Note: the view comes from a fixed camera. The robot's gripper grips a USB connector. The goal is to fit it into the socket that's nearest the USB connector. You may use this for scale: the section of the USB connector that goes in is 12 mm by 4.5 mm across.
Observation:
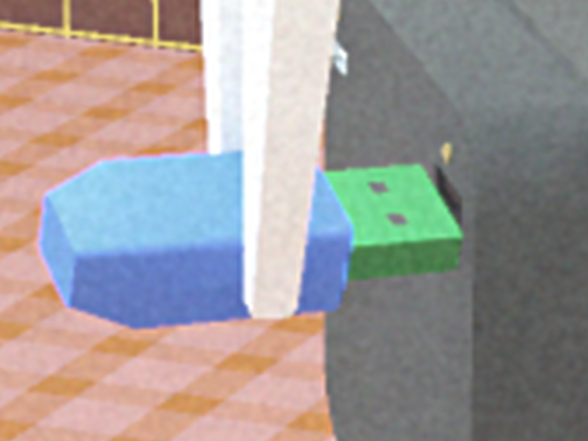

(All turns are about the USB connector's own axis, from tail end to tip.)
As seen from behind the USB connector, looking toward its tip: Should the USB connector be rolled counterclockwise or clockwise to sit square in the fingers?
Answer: counterclockwise
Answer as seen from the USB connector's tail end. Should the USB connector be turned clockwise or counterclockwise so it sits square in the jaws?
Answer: counterclockwise
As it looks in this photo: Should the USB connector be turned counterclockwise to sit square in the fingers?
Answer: yes
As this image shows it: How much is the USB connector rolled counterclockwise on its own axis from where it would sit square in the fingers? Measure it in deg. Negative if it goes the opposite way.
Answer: -12
